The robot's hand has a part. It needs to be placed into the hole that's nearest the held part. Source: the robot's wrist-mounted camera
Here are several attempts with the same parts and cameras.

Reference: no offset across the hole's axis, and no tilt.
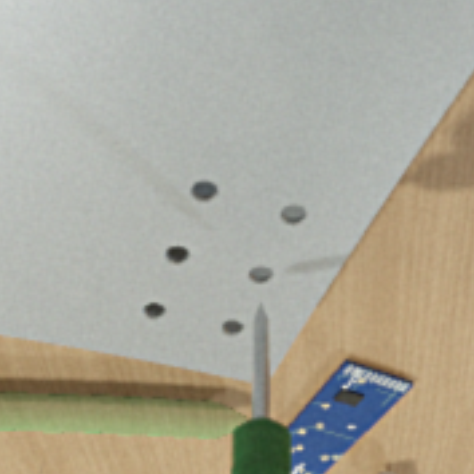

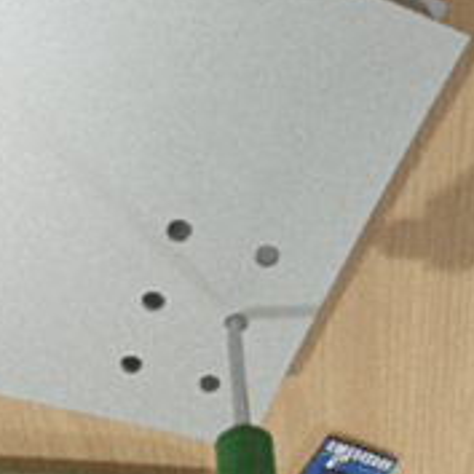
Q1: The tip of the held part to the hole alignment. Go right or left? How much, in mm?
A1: right, 1 mm

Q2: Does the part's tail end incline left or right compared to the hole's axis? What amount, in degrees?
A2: right, 5°

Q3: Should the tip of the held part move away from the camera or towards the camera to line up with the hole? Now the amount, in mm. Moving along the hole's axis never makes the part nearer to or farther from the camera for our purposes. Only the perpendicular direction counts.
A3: away, 2 mm

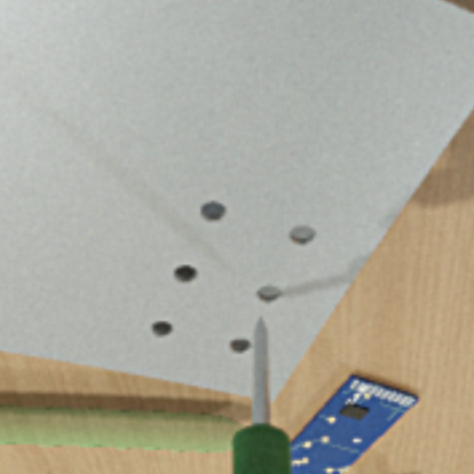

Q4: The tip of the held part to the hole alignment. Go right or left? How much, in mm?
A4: right, 2 mm

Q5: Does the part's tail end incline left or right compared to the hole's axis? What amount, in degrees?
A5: 0°

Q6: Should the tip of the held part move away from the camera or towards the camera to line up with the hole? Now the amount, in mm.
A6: towards, 1 mm
